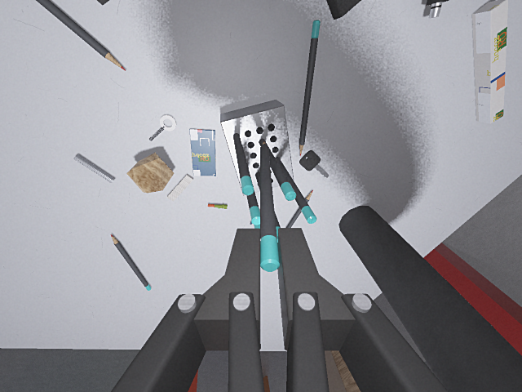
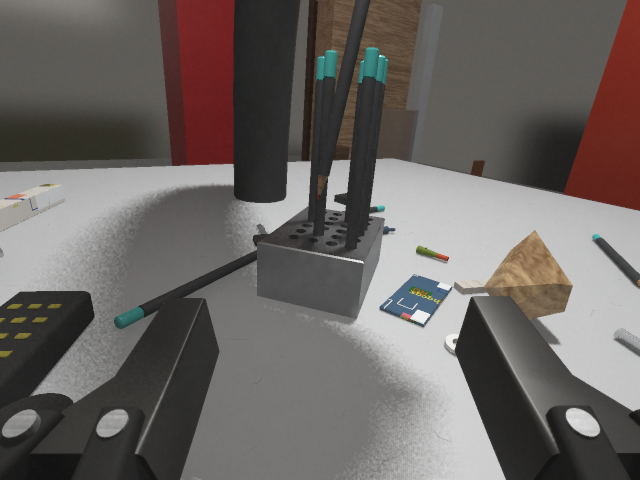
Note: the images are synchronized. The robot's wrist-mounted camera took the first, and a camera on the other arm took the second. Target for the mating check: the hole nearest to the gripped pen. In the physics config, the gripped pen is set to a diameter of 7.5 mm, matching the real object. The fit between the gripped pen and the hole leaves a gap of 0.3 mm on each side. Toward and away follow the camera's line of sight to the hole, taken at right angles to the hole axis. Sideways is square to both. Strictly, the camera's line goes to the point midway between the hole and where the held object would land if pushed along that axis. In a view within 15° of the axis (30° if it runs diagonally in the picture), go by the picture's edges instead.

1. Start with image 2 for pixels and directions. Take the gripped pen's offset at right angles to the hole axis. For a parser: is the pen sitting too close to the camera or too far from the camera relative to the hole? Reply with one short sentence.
It is too far from the camera.
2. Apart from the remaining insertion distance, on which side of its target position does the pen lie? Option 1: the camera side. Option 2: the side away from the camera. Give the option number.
2
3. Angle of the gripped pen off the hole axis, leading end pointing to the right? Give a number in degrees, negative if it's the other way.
-8
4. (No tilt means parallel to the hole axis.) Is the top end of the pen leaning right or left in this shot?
Right.
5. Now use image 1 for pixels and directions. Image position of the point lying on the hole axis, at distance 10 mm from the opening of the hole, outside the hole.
(261, 133)
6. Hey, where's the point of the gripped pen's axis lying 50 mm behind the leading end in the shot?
(265, 162)
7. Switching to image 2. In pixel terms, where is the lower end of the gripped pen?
(317, 200)
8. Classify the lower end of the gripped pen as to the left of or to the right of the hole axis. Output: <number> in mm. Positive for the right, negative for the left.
1.6
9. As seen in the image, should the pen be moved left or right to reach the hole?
Left
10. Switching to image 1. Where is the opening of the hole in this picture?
(259, 130)
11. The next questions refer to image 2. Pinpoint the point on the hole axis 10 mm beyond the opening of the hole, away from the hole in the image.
(313, 225)
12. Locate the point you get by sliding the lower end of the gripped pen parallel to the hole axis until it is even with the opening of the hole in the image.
(314, 238)
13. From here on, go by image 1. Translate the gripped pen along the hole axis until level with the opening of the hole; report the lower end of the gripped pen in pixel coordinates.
(259, 133)
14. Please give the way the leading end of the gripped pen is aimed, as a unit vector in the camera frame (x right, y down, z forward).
[0.01, -0.55, 0.83]
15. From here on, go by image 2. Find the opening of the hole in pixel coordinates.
(312, 240)
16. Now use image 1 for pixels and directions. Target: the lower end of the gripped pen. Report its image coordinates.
(264, 141)
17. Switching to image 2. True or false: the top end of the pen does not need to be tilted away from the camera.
False
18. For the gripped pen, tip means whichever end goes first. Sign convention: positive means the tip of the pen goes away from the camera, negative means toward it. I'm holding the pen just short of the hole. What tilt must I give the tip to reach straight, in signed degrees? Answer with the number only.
-4
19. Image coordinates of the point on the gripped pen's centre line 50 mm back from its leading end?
(335, 120)
